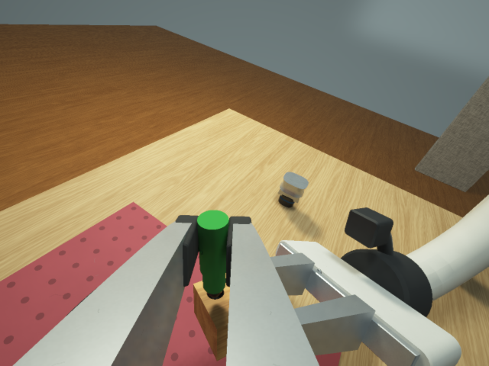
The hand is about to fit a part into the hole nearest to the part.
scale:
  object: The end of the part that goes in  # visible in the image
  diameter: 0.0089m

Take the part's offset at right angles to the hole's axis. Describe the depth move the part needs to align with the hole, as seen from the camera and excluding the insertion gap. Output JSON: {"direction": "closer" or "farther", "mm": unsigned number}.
{"direction": "farther", "mm": 7.1}

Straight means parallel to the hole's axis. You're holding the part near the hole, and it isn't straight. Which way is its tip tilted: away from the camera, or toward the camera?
away

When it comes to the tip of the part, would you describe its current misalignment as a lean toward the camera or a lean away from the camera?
Away
